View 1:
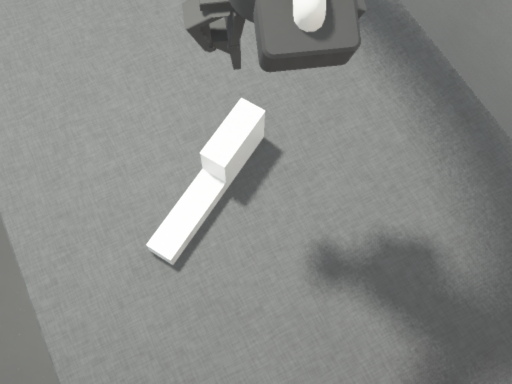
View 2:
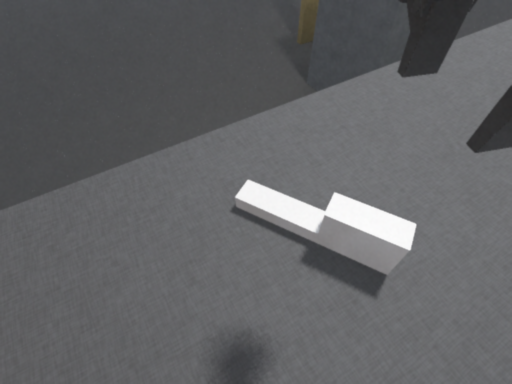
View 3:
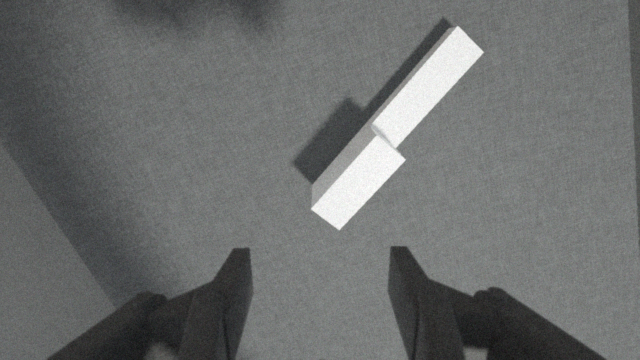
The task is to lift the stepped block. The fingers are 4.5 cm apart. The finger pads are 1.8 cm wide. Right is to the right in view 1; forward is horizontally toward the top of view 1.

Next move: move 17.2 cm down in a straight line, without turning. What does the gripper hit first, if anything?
The stepped block
